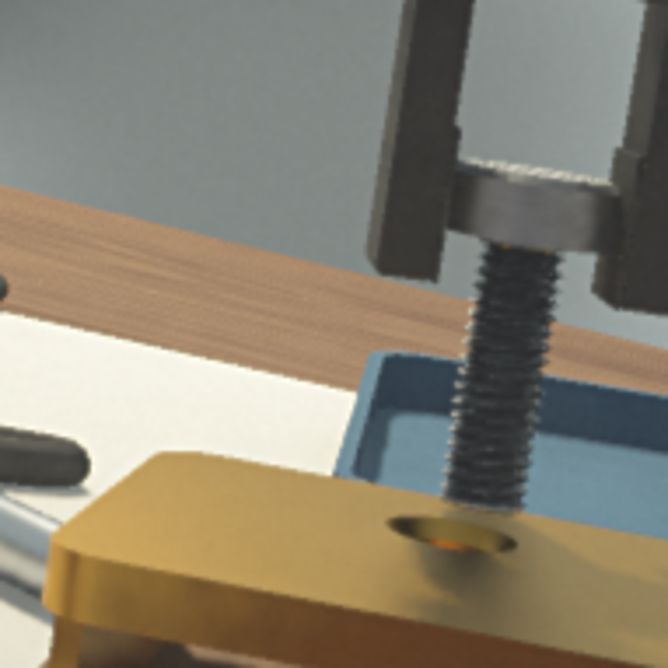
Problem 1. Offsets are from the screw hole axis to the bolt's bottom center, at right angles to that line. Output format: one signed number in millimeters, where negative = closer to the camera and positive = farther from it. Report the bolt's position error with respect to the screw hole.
11
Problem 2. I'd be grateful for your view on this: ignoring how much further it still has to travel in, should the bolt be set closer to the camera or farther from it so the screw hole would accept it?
closer
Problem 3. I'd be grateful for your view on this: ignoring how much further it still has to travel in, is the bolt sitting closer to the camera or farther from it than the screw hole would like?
farther
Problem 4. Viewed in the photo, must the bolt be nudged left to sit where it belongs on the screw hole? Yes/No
Yes
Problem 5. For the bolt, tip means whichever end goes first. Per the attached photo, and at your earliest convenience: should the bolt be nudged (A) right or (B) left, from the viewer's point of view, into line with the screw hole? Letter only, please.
B
